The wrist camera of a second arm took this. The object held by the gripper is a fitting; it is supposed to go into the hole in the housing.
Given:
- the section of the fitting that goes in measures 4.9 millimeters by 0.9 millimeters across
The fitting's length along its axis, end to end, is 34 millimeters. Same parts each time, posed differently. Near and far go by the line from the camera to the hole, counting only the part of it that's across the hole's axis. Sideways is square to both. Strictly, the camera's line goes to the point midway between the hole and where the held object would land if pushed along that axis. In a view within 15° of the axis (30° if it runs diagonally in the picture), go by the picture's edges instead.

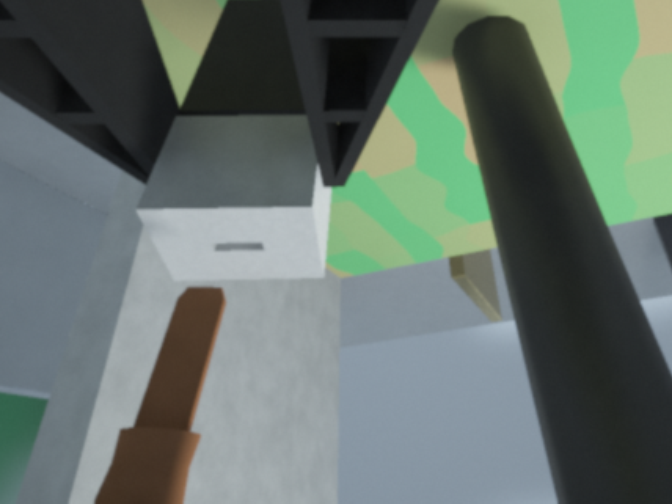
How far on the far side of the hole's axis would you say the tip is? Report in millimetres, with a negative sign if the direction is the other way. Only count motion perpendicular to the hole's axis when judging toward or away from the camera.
+1.0
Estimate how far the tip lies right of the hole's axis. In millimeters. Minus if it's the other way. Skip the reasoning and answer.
-2.2
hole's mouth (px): [238, 246]

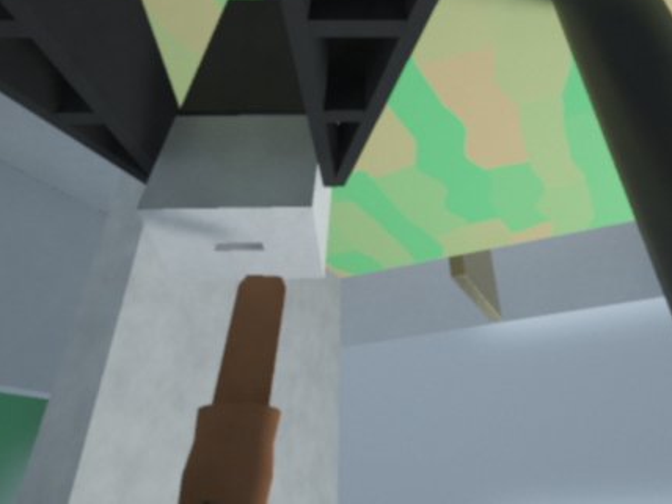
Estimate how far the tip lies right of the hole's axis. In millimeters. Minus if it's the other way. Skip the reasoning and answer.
+3.4
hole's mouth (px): [238, 246]
